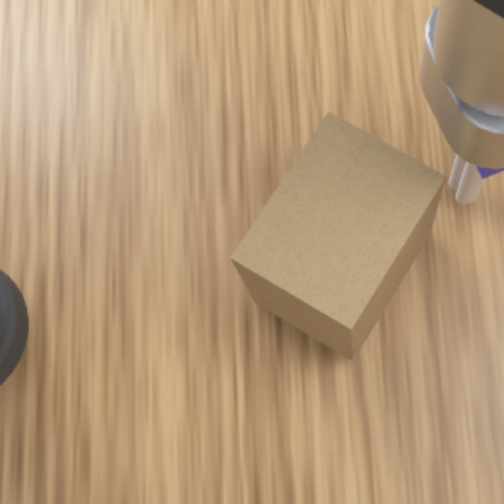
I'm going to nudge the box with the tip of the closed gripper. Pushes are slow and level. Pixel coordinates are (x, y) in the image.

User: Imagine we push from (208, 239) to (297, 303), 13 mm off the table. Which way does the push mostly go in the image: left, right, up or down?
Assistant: right

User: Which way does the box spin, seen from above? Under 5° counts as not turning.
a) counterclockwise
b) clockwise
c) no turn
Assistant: a
